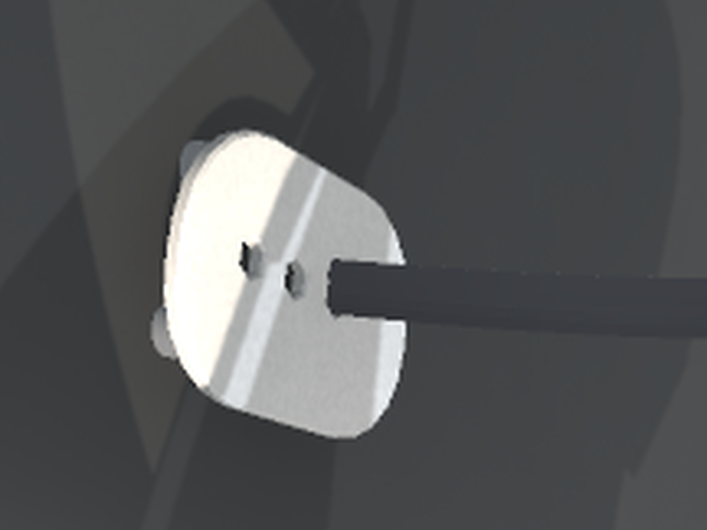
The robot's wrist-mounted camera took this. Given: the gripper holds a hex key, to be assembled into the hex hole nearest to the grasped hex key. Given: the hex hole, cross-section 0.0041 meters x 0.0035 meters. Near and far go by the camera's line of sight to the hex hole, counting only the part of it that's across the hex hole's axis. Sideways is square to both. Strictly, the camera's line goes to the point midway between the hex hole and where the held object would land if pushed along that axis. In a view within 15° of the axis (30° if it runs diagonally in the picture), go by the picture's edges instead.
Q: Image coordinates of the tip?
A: (335,275)
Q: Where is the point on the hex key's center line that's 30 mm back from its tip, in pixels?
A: (635,295)
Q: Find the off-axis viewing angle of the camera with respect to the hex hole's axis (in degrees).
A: 54.5°
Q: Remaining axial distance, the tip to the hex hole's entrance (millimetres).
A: 8 mm
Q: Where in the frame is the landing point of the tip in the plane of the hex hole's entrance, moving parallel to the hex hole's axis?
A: (265,268)
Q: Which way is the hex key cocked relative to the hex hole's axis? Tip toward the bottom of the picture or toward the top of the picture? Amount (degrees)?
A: 0.0°
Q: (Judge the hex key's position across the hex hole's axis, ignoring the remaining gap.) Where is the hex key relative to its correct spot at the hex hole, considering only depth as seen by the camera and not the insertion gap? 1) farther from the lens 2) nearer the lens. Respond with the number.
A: 1
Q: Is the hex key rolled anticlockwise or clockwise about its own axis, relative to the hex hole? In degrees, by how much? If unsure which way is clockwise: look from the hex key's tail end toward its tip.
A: Can't tell exactly from this view: somewhere between 35.0° clockwise and 1.0° clockwise. A closer look or another angle would help.
